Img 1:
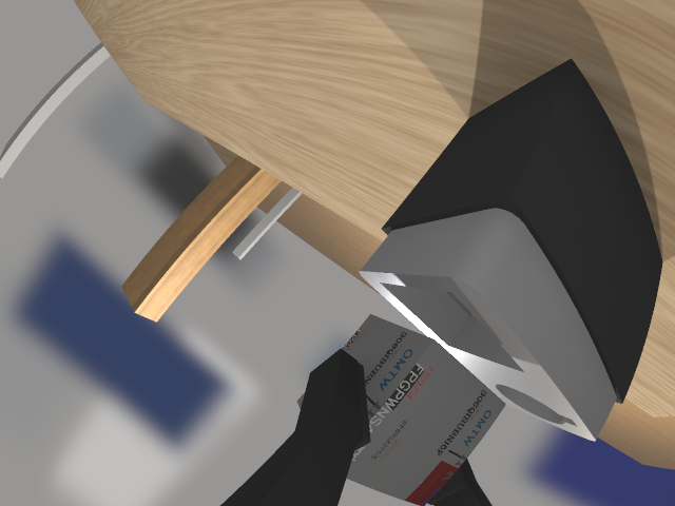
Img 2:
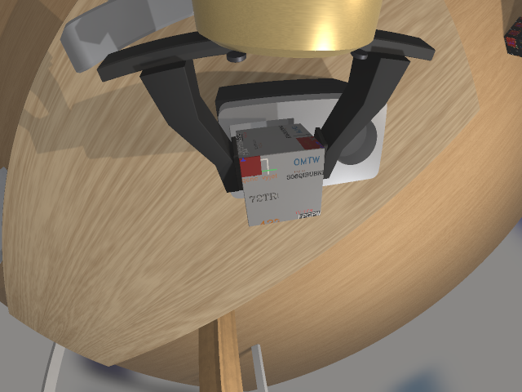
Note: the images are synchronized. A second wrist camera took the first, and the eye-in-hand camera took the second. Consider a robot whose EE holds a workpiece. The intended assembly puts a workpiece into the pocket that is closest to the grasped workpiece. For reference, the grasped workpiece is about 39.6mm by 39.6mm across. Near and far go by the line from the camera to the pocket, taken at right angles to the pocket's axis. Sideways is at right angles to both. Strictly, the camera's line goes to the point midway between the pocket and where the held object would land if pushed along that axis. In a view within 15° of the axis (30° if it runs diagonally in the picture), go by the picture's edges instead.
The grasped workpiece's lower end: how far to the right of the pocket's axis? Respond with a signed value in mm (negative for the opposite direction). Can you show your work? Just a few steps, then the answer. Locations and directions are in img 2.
Leading end at (270, 156), pocket at (264, 151)
Gap along the axis ≈ 11.2 mm
Pushed straight in, it lands at (267, 149)
Its miss has a component of 3.9 px to the right
Scale that way ≈ 1.47 px/mm
Offset = 3.9 / 1.47 = 2.7 mm
Final answer: 2.7

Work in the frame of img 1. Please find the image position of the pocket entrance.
(449, 326)

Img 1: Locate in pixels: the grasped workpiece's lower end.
(435, 358)

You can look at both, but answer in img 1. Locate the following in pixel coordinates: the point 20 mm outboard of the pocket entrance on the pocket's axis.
(413, 376)

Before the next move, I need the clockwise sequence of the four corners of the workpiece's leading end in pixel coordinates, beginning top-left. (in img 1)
(370, 313), (434, 338), (506, 403), (436, 369)

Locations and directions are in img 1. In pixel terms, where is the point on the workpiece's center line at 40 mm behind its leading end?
(357, 453)

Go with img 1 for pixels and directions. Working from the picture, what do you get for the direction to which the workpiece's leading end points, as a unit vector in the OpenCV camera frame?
[0.63, -0.73, 0.25]

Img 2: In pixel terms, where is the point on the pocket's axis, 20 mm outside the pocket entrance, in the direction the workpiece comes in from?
(269, 164)

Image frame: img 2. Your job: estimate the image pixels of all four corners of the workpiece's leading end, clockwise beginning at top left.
(235, 130), (300, 123), (300, 178), (243, 186)

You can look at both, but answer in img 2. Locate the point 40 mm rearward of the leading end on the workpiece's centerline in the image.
(284, 189)

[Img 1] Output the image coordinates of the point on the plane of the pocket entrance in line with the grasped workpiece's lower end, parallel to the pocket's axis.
(455, 330)
